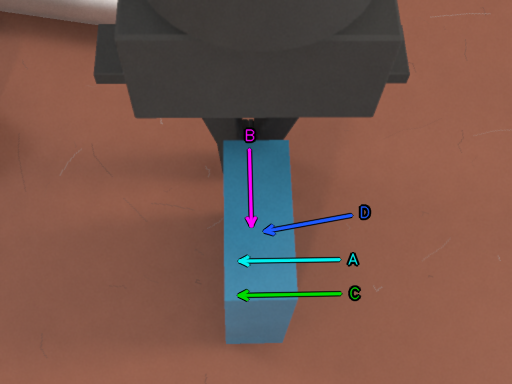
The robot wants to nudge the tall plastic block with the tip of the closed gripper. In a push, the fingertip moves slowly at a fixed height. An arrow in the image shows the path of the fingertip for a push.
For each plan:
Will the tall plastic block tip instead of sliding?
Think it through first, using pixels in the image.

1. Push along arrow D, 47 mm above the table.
Center of mass: (255, 249)
Path: (351, 215) to (265, 231)
The push is 47 mm up, and the edge of the base is 12 mm past the center of mass.
Tipping takes table friction over about 0.3, and most tables have more.
Answer: Yes.
